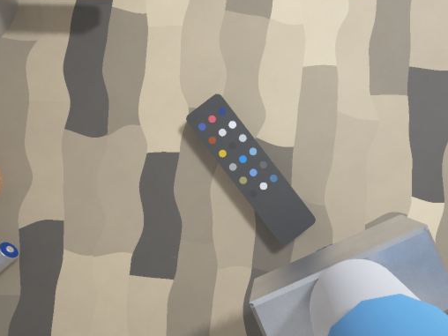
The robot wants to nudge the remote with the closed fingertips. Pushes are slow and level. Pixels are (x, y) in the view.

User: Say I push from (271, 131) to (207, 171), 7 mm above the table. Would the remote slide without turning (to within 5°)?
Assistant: No

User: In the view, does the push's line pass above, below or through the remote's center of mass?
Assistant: Above it

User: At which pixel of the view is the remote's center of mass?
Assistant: (251, 169)

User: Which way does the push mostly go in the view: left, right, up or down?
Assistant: left
